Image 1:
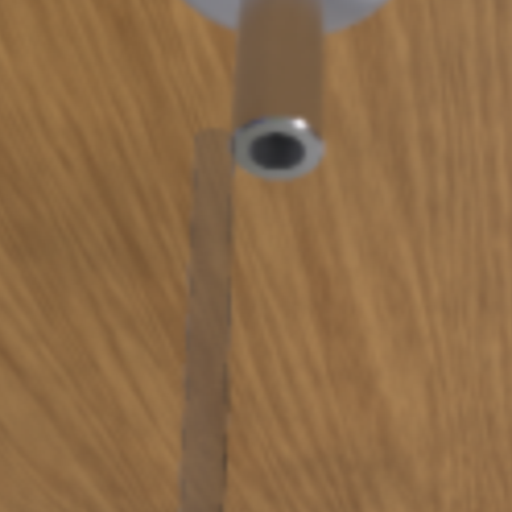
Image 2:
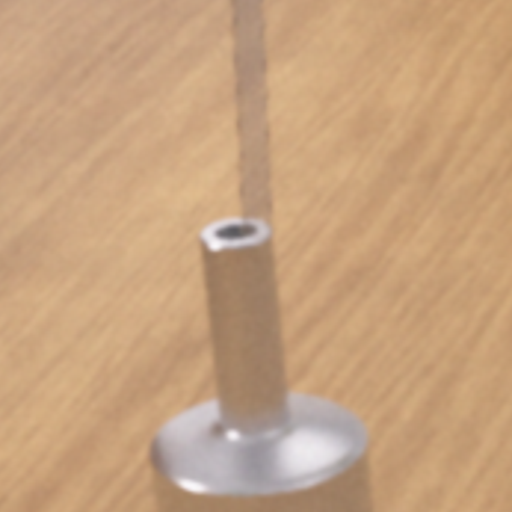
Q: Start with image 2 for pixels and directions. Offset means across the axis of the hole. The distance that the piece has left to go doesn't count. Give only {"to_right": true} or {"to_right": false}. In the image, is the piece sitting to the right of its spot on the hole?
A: {"to_right": true}

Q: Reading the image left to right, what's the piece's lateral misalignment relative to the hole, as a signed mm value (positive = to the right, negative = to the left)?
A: +3 mm

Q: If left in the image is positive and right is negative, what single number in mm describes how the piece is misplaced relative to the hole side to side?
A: -3 mm

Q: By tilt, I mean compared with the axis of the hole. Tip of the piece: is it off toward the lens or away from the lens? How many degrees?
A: Toward the lens, 7°

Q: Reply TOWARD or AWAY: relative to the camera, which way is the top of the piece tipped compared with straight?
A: AWAY

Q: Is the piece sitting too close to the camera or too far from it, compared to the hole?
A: Too close

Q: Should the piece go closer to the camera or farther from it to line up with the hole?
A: Farther

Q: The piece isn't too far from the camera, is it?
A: No, it isn't.

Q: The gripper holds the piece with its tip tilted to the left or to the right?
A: The tip is tilted to the left.

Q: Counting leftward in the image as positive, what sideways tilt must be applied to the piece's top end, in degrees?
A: 3°

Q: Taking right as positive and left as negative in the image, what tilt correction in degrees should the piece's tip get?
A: 3°
